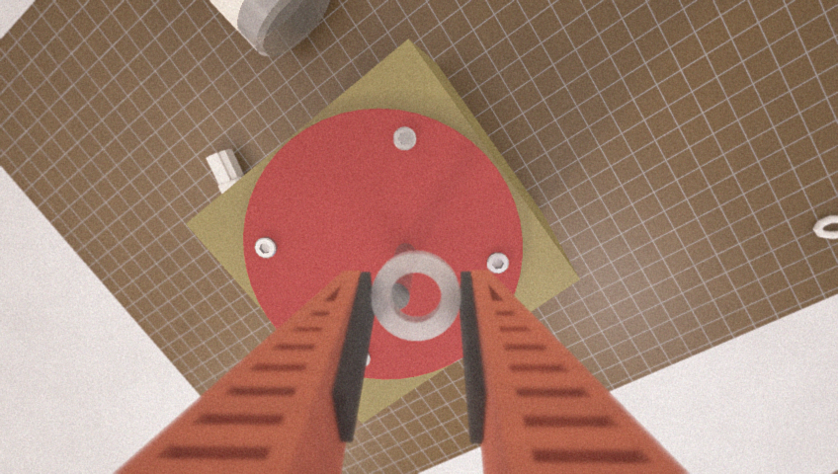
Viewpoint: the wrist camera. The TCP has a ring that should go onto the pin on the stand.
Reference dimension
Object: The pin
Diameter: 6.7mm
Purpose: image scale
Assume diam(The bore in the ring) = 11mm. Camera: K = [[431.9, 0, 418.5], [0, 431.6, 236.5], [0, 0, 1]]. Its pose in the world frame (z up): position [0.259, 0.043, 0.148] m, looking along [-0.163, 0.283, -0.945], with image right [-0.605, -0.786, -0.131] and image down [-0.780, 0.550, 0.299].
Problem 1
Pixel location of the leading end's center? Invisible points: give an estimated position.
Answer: (416, 292)
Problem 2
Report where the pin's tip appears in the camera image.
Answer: (395, 296)
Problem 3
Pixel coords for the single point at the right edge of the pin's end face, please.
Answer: (409, 299)
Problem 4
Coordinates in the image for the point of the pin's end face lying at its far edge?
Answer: (392, 309)
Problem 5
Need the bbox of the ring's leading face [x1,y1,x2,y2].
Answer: [373, 250, 459, 333]
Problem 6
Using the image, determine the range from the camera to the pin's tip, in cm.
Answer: 9.9 cm
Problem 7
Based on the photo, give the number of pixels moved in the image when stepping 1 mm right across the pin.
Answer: 4.4
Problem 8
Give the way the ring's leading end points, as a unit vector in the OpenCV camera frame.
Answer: [0.04, -0.13, 0.99]
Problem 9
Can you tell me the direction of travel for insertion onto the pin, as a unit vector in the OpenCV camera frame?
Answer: [0.03, -0.23, 0.97]
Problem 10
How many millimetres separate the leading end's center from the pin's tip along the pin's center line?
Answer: 2.4 mm
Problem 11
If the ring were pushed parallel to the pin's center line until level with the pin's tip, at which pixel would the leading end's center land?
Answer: (417, 288)
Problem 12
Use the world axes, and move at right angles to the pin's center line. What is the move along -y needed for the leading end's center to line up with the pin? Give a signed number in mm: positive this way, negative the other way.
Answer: -5.0
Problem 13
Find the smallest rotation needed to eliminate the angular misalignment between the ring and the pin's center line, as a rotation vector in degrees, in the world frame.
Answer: [-3, -5, -1]
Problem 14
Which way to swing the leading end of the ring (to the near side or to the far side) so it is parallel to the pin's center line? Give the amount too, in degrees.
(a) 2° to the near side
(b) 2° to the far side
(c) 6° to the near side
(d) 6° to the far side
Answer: c
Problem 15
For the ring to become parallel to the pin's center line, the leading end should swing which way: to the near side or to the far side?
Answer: near side
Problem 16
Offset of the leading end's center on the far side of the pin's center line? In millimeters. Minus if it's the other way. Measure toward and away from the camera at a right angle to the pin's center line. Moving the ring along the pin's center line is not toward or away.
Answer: -2.7
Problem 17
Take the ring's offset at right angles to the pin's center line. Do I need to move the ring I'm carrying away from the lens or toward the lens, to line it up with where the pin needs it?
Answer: I need to move it away from the lens.
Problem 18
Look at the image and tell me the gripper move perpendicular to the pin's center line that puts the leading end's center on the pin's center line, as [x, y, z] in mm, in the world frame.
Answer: [1.5, 5.0, 0.6]
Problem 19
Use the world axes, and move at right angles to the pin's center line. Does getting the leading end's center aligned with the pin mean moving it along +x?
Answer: yes
